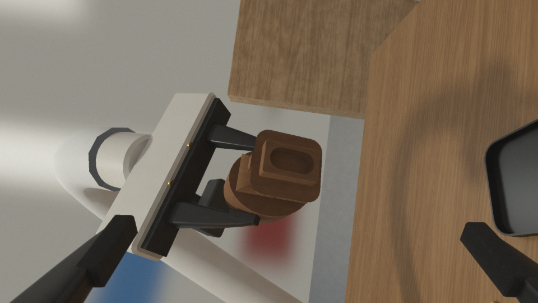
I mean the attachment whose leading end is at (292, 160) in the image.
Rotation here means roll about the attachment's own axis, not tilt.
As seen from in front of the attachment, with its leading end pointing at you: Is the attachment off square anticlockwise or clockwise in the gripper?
Anticlockwise
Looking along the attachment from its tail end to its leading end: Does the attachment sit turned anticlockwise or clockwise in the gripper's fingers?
Clockwise
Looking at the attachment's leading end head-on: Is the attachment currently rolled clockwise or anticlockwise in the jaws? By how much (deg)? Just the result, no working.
Anticlockwise, 12 degrees
